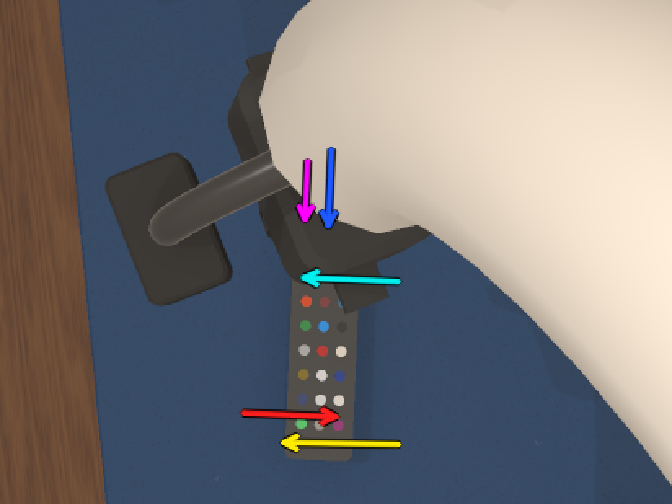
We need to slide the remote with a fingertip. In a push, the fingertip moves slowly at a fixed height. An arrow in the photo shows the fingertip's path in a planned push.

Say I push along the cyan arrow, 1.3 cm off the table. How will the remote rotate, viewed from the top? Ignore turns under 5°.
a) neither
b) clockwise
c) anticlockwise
c
